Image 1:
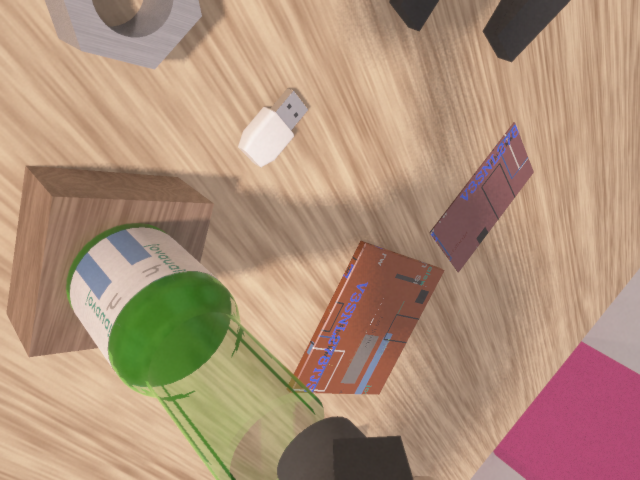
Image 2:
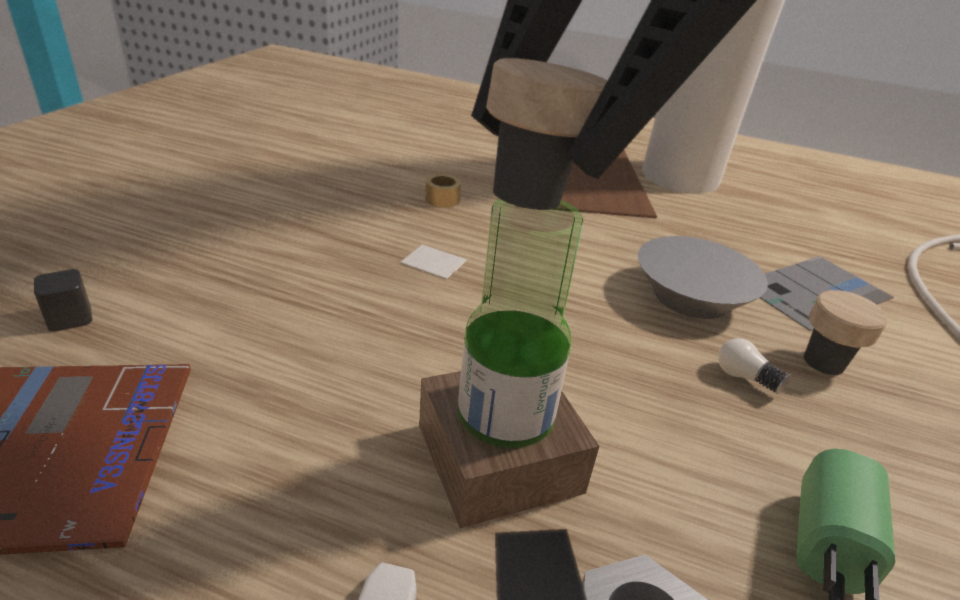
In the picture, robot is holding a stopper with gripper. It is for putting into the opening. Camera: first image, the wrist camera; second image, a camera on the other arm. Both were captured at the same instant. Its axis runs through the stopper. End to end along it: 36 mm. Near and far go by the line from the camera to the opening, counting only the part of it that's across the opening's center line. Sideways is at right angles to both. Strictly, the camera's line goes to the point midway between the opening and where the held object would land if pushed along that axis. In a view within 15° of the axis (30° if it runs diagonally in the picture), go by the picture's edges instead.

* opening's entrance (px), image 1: [275, 445]
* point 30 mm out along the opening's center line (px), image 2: [552, 119]
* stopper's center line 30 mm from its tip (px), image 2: [548, 95]
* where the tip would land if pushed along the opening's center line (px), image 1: [297, 431]
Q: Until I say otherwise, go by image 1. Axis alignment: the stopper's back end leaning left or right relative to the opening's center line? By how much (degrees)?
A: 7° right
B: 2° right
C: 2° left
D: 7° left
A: D
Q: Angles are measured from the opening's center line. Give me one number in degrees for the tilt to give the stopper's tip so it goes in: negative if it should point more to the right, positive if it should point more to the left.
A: +7°
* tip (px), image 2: [526, 196]
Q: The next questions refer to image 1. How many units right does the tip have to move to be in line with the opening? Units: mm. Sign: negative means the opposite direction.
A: -6
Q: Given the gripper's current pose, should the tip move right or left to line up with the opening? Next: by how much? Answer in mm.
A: left, 6 mm
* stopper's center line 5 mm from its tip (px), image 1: [328, 468]
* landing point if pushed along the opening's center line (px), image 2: [523, 218]
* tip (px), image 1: [317, 452]
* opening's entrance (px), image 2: [537, 213]
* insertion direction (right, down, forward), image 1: [-0.62, -0.40, 0.67]
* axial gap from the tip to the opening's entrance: 7 mm
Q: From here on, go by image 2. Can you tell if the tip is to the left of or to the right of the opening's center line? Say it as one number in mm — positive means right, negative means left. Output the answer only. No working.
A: -4
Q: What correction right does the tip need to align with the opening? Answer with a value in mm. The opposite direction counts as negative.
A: 4
